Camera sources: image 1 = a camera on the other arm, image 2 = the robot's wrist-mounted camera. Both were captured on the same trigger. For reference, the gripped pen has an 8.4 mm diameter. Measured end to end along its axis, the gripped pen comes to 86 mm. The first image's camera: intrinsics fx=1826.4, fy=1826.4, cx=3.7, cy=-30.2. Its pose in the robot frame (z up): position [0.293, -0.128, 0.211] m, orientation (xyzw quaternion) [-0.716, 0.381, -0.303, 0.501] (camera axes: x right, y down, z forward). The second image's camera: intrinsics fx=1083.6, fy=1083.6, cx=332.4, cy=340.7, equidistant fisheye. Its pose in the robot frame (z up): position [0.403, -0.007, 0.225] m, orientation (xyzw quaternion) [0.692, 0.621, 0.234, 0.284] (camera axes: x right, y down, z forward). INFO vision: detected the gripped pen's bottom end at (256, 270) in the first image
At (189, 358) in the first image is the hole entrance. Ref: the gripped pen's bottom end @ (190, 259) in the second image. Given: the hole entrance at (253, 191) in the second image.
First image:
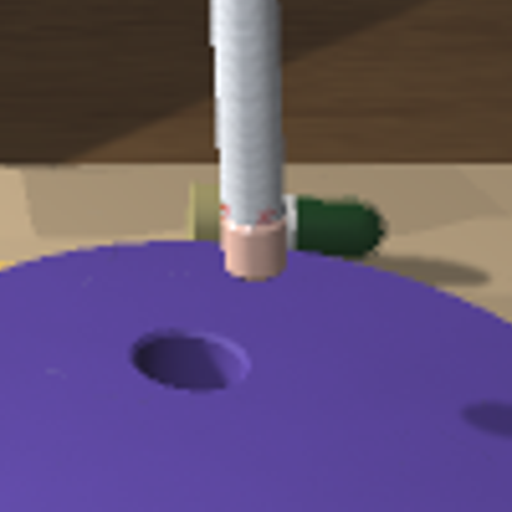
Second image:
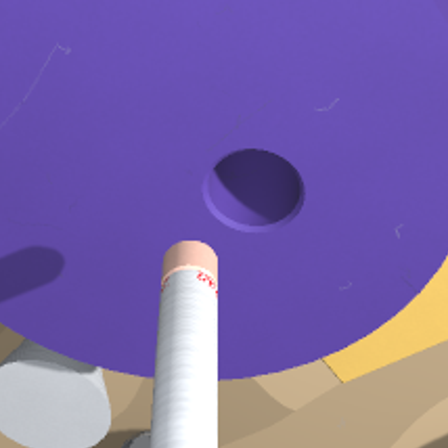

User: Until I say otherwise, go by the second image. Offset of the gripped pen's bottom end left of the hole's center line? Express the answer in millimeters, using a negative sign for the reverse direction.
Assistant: 7.9

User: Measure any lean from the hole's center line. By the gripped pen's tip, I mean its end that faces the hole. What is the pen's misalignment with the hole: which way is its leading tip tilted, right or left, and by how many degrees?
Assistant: Left, 5 degrees

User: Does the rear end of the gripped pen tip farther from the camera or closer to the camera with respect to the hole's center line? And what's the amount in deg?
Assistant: Closer, 6°

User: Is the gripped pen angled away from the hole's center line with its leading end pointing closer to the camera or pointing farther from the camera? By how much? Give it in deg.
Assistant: Farther, 6°

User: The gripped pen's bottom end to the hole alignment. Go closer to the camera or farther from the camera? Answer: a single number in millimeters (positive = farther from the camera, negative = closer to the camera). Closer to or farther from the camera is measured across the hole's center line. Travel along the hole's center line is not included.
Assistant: -2.9

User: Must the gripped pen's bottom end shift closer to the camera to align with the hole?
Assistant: Yes
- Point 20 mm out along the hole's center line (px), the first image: (201, 229)
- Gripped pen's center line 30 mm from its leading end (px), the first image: (247, 63)
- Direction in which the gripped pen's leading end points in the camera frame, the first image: [0.08, 0.95, 0.30]
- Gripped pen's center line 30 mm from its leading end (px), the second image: (185, 388)
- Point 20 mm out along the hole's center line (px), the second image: (242, 269)
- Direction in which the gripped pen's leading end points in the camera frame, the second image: [-0.08, -0.62, 0.78]
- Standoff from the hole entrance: 16.4 mm
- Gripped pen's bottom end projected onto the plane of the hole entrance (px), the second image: (203, 197)
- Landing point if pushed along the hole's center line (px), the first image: (245, 377)
